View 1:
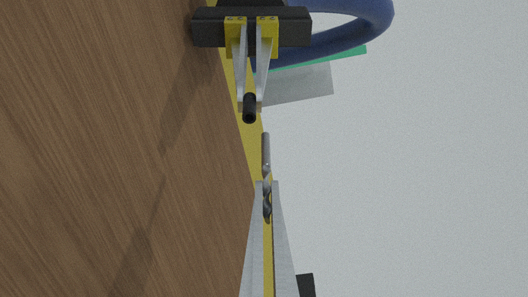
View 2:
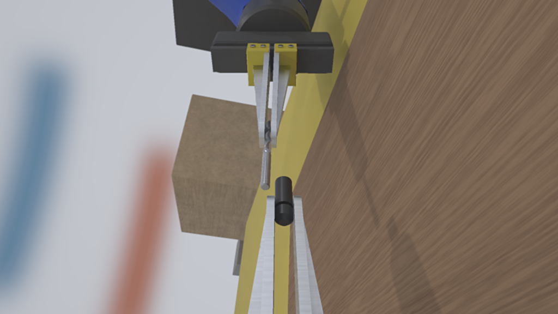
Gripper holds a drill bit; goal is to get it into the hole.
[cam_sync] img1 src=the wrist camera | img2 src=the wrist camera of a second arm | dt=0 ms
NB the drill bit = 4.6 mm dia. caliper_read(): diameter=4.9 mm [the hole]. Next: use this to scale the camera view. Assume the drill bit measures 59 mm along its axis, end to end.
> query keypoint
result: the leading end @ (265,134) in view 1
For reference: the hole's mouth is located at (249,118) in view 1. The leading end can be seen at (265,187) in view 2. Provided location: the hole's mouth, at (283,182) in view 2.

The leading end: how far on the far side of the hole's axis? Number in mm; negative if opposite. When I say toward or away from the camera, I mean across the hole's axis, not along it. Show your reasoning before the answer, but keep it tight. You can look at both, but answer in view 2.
View 2: leading end at (265,187), hole at (283,182)
View 1: leading end at (265,134), hole at (249,118)
Let g be the gap along the axis, d the offset away from view 2's camera, and s the offset to the right in view 2
s ≈ -8.5 mm
In view 2 it looks -2.2 mm out along the axis: 0.67 g - 0.74 d - 0.03 s = -2.2
In view 1 it looks 8.6 mm out along the axis: 0.53 g + 0.85 d + 0.06 s = 8.6
Solving: g = 4.8 mm, d = 7.7 mm
Answer: 7.7
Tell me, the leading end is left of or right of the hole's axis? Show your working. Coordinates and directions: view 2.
Leading end at (265,187), hole at (283,182)
Gap along the axis ≈ 4.9 mm
Pushed straight in, it lands at (264,194)
Its miss has a component of 18.5 px left
Scale that way ≈ 2.18 px/mm
Offset = 18.5 / 2.18 = 8.5 mm
Answer: left
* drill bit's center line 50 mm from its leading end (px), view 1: (267,204)
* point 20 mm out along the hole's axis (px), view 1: (248,139)
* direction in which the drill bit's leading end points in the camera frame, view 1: [-0.01, -0.62, 0.78]
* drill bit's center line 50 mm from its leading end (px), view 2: (268,131)
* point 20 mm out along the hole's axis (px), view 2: (283,155)
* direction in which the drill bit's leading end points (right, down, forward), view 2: [-0.01, 0.59, -0.81]
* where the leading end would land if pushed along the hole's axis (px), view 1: (265,129)
